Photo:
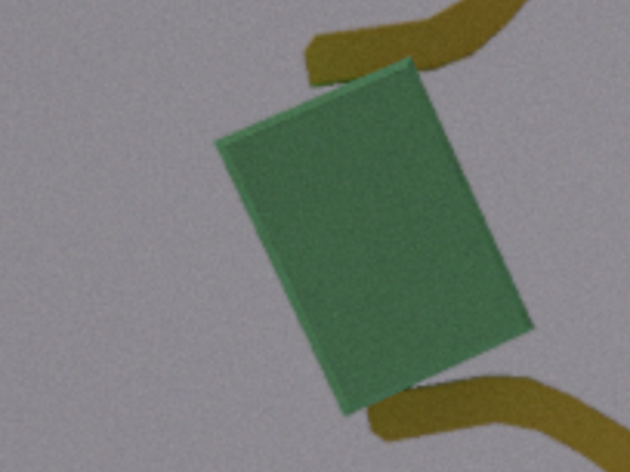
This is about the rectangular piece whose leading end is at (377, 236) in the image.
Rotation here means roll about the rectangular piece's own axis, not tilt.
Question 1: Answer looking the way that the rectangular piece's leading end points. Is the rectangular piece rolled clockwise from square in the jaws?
Yes
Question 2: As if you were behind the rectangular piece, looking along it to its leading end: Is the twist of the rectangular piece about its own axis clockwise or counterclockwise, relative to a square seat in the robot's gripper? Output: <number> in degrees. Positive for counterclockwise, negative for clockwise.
-15
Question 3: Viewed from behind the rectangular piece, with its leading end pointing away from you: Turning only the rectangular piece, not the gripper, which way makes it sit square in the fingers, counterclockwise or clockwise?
Counterclockwise
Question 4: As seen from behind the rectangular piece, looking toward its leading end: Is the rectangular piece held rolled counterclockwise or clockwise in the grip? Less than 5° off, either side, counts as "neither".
Clockwise
